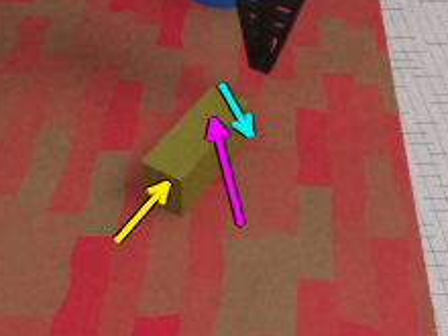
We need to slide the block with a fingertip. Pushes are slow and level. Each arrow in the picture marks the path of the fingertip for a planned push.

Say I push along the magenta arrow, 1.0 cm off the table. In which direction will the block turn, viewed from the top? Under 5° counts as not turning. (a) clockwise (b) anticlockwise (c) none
b
